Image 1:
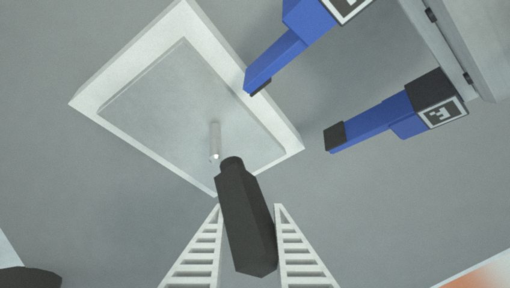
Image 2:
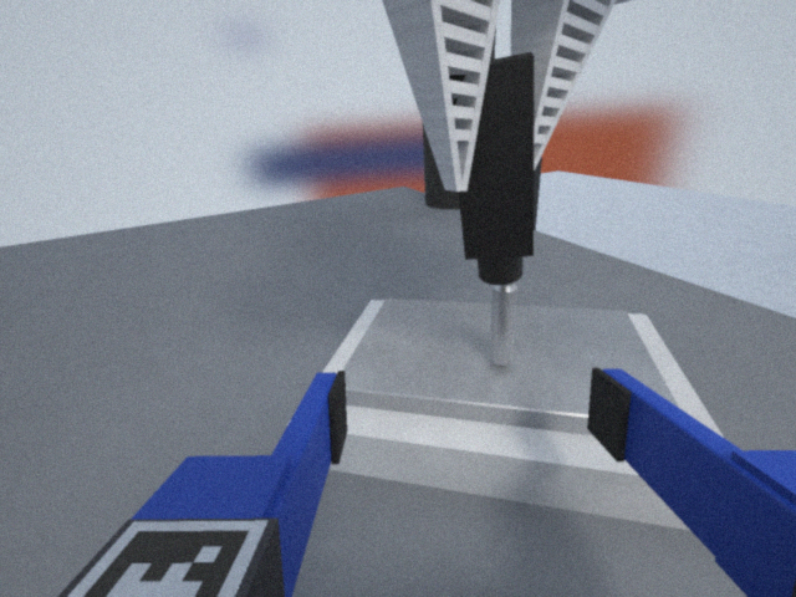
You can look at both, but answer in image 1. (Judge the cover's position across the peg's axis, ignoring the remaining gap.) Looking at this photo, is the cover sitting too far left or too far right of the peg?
It's sitting too far right.
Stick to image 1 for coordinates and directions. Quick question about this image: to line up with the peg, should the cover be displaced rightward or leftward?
It should be displaced leftward.
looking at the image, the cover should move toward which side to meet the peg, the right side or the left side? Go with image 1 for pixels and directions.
the left side
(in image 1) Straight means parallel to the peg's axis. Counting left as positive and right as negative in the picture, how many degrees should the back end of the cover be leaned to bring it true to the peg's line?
9°
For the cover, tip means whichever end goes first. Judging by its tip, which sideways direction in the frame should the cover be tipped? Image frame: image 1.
Right
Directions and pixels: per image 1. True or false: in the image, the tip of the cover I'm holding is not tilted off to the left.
False
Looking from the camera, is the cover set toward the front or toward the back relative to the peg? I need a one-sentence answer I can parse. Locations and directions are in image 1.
It is set toward the front.
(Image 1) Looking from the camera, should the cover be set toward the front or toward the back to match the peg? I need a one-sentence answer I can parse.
It should be set toward the back.
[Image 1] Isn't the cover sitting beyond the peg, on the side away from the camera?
No
